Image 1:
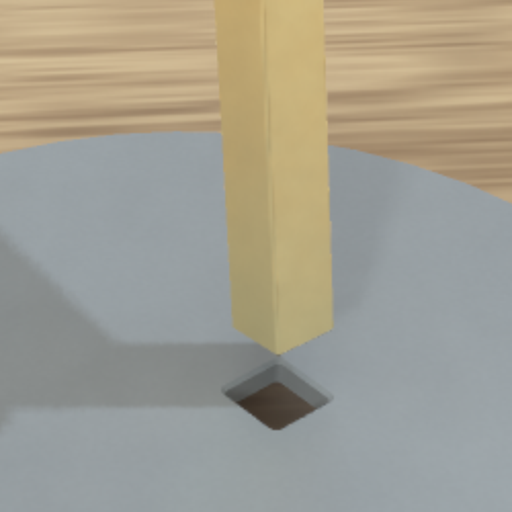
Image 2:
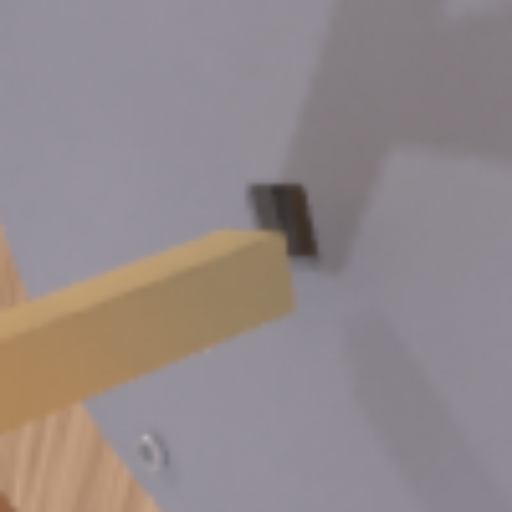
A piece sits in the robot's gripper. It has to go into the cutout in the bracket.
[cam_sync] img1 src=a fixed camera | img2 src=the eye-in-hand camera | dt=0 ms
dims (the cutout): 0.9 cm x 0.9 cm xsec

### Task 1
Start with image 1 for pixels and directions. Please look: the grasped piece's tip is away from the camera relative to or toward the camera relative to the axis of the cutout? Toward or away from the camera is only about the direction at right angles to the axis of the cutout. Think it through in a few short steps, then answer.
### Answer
Image 1: tip at (282, 329), cutout at (277, 393)
Image 2: tip at (261, 269), cutout at (281, 225)
Let g be the gap along the axis, d the offset away from image 1's camera, and s the offset to the right in image 1
s ≈ 0.0 mm
In image 1 it looks 7.5 mm out along the axis: 0.77 g + 0.64 d = 7.5
In image 2 it looks 3.5 mm out along the axis: 0.79 g - 0.31 d + 0.53 s = 3.5
Solving: g = 6.1 mm, d = 4.3 mm
So: Away

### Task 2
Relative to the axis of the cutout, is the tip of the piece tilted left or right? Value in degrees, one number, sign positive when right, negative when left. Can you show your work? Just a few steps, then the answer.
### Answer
Tip at (282, 329)
30 mm back along its center line: (272, 100)
If it were straight, that would be at (302, 114)
The difference has a component of 30.4 px left
At about 9.17 px/mm, that's 30.4 / 9.17 = 3.3 mm
Its rear end leans asin(3.3 / 30) = 6° that way, so its tip points right
So: 6

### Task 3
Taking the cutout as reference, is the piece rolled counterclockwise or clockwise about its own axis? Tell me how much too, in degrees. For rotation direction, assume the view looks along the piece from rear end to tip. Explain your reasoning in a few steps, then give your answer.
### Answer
Across its tip, its midline runs from (256, 342) to (308, 317)
Matched to the cutout, that would run from (258, 343) to (307, 316)
So it's rolled about 3° clockwise
So: Clockwise, 3°

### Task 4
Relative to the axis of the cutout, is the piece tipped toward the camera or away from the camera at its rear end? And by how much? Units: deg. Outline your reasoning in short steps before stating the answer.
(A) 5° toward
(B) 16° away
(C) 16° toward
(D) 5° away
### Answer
If it were straight, the piece would be seen about 52° from end-on
It's seen about 57° from end-on
Its rear end leans 57 - 52 = 5° away from the camera, so its tip points toward the camera
So: D

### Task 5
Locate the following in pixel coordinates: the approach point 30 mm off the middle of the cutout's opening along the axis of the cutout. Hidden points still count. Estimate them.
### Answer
(296, 183)

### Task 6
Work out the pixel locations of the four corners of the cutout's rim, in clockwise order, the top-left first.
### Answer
(222, 389), (279, 359), (332, 397), (275, 429)

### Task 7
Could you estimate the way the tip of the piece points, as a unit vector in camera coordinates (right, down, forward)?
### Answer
[0.09, 0.81, 0.57]

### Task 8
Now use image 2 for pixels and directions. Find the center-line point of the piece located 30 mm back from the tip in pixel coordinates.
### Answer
(53, 351)

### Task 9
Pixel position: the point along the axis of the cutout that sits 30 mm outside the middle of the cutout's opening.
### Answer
(55, 301)

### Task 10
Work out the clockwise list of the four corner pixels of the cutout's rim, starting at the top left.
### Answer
(246, 184), (301, 185), (318, 267), (262, 263)

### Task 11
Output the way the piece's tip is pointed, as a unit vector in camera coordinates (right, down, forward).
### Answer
[0.80, -0.22, 0.55]

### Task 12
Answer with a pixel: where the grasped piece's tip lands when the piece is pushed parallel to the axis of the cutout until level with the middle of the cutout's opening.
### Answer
(305, 253)

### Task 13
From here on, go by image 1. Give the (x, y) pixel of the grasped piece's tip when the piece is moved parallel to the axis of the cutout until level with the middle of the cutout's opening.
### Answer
(279, 370)

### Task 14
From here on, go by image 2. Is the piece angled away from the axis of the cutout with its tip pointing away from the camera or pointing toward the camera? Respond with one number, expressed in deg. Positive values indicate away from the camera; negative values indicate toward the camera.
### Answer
8

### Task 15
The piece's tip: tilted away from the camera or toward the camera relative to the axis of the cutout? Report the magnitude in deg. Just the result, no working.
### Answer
Away, 8°
